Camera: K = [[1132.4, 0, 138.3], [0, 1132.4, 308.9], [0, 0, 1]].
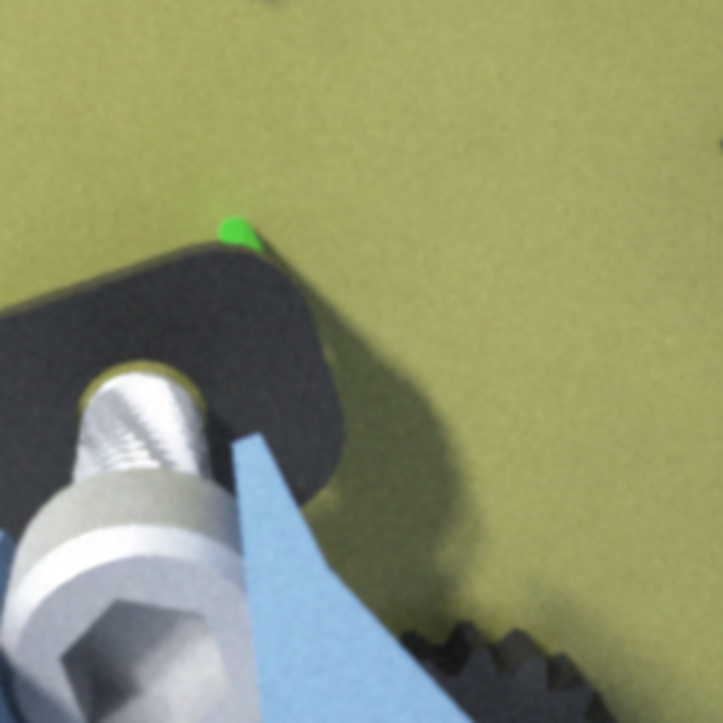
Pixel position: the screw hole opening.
(142, 424)
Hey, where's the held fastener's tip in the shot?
(141, 428)
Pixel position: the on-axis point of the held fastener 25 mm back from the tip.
(142, 512)
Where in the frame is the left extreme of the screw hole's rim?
(76, 425)
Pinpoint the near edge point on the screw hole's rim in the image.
(141, 361)
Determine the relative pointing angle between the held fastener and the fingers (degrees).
0
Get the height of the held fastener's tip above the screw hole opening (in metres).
0.002
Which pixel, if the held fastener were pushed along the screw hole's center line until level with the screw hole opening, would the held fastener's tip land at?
(141, 424)
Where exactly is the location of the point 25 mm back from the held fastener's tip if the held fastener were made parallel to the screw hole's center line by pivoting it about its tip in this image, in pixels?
(142, 511)
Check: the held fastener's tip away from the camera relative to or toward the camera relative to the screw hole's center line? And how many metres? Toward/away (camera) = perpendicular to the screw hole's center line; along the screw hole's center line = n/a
0.000 m
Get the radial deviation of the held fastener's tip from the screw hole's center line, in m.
0.000
